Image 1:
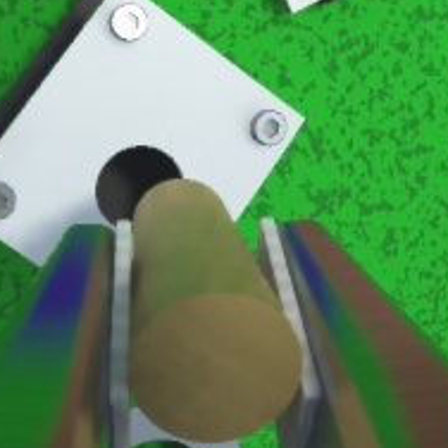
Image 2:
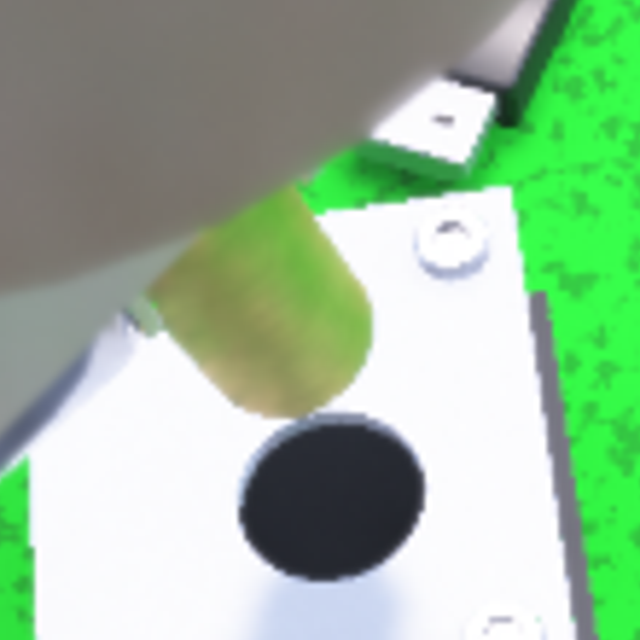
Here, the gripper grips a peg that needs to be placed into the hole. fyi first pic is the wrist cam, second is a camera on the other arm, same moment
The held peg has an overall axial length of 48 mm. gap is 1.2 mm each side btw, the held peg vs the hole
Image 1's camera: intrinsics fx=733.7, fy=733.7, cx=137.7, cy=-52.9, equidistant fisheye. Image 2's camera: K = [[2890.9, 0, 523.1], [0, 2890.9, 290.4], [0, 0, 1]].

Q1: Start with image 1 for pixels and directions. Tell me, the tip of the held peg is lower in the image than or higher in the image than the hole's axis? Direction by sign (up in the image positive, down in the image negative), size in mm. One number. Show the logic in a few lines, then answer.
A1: Tip at (180, 224), hole at (140, 190)
Gap along the axis ≈ 25.7 mm
Pushed straight in, it lands at (142, 191)
Its miss has a component of 2.0 px down in the image
Scale that way ≈ 5.58 px/mm
Offset = 2.0 / 5.58 = 0.4 mm
So: -0.4

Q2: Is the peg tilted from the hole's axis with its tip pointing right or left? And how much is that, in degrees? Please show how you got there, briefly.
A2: Tip at (180, 224)
30 mm back along its center line: (197, 295)
If it were straight, that would be at (257, 288)
The difference has a component of 58.3 px left
At about 9.45 px/mm, that's 58.3 / 9.45 = 6.2 mm
Its back end leans asin(6.2 / 30) = 12° that way, so its tip points right
So: Right, 12 deg

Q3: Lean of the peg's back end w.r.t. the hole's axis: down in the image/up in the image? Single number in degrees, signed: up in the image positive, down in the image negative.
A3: -1
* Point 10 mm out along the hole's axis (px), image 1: (153, 201)
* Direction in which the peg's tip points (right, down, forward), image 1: [0.00, 0.13, 0.99]
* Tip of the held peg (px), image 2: (288, 334)
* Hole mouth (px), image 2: (330, 494)
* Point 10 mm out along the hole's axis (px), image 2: (313, 435)
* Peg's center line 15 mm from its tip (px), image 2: (225, 255)
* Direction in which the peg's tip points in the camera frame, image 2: [0.22, 0.38, 0.90]
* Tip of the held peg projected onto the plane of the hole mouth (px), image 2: (335, 495)
